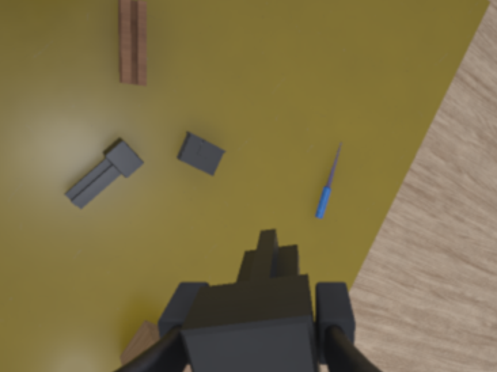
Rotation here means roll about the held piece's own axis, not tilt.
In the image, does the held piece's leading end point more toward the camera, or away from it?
away
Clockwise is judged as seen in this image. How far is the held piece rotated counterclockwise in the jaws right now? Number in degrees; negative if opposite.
8
